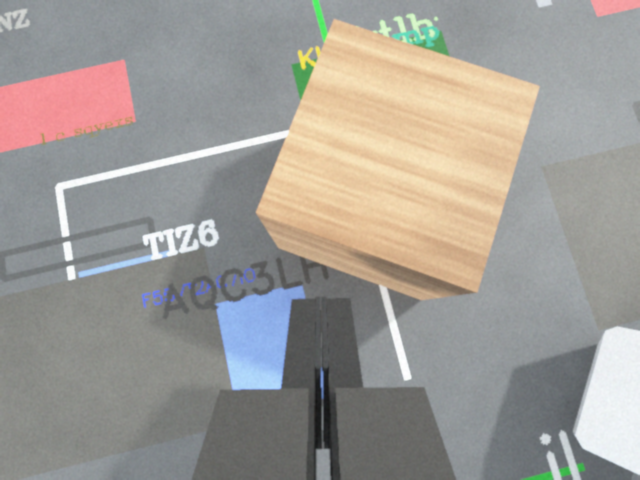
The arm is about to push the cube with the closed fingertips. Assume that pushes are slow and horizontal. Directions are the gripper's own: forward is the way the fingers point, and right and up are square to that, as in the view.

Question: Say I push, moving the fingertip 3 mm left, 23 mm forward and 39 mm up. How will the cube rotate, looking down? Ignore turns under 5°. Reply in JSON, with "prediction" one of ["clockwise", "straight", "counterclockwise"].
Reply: {"prediction": "clockwise"}

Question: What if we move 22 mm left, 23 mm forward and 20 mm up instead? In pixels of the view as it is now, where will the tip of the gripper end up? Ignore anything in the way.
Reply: (251, 238)

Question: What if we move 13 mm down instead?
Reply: (320, 369)

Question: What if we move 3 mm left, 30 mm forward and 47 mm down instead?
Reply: (313, 392)

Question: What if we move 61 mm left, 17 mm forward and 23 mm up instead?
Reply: (120, 237)

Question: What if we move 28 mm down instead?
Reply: (322, 409)
